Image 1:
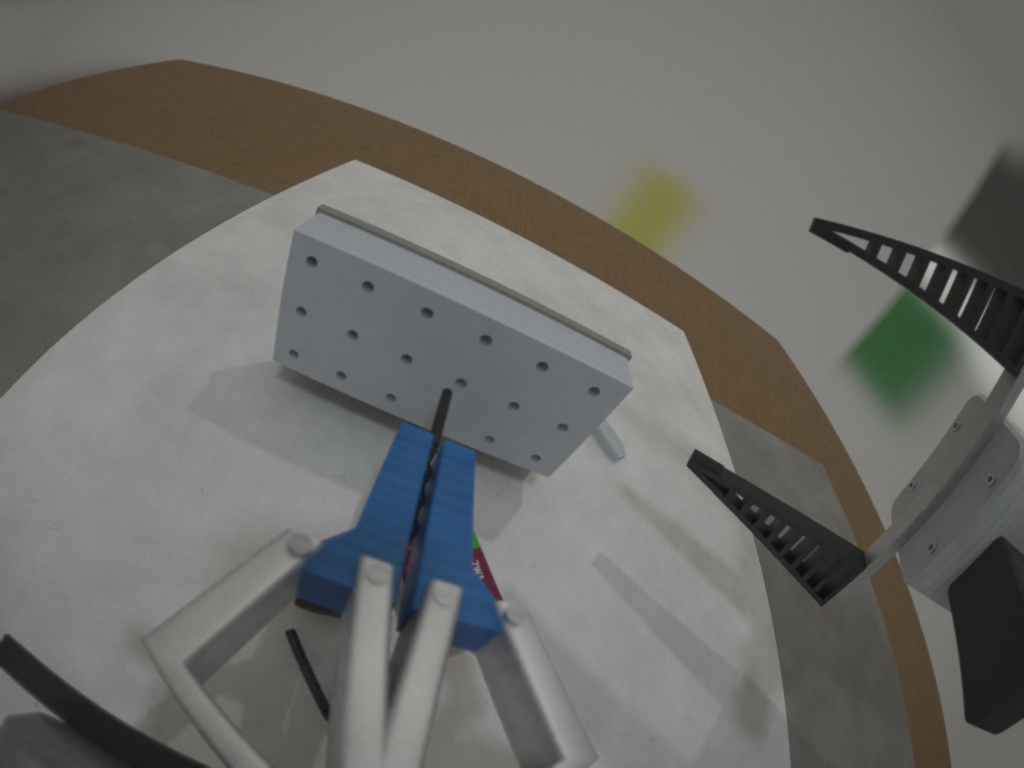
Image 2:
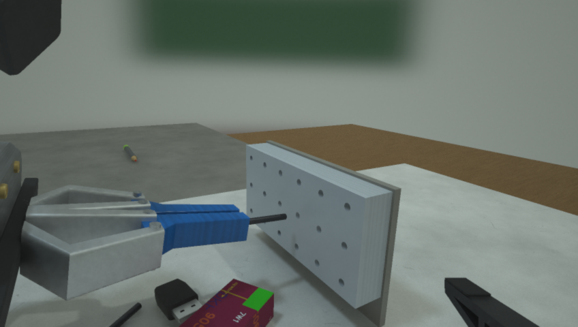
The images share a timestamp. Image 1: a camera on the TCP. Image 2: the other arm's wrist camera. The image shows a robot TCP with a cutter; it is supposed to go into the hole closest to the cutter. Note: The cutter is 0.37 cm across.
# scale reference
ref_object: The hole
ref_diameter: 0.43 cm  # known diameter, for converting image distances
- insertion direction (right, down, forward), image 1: [0.08, -0.64, 0.77]
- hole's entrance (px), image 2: x=297, y=215
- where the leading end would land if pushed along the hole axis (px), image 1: x=451, y=380
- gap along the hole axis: 6.2 mm

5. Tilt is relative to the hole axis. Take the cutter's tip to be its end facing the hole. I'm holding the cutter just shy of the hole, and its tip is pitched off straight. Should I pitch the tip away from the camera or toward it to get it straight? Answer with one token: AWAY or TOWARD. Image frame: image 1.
TOWARD

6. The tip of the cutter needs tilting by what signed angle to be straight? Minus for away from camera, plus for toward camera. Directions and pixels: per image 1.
+5°
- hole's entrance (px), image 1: x=461, y=383
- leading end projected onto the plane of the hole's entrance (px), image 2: x=294, y=214
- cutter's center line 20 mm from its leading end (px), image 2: x=255, y=220
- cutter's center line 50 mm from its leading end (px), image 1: x=416, y=509

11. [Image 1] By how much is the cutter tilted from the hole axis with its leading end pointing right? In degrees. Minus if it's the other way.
-1
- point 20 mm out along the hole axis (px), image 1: x=450, y=423
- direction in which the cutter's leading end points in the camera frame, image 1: [0.04, -0.58, 0.82]
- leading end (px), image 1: x=447, y=391
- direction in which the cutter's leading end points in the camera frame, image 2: [0.84, -0.03, 0.54]
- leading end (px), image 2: x=285, y=216
